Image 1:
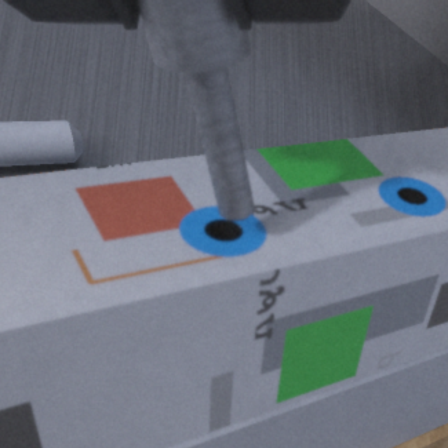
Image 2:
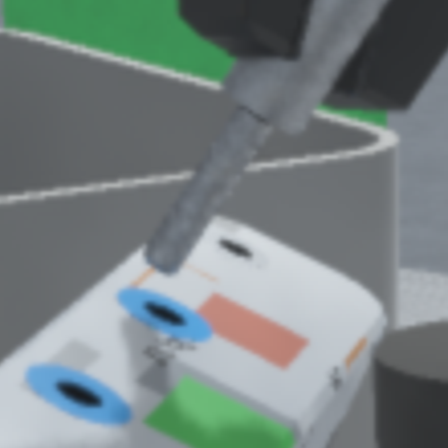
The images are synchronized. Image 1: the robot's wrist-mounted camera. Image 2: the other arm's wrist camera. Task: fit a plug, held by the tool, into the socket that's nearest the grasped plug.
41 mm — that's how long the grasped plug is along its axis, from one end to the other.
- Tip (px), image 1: (238, 214)
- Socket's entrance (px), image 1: (223, 230)
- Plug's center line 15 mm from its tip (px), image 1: (209, 84)
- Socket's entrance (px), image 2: (164, 314)
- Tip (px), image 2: (156, 267)
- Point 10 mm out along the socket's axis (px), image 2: (205, 222)
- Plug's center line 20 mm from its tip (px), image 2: (270, 93)
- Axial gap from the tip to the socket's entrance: 3.9 mm
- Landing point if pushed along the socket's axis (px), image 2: (140, 303)
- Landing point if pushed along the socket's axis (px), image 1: (236, 242)

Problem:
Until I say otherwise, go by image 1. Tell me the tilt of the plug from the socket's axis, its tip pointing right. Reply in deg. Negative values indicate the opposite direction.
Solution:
+13

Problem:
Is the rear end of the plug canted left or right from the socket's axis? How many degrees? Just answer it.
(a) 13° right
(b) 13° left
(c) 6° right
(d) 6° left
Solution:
b

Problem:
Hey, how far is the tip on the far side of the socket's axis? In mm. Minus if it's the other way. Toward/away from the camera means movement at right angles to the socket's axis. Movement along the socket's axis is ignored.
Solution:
-2.1

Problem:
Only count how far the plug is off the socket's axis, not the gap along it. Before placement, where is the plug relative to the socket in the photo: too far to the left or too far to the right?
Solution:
It's too far to the right.
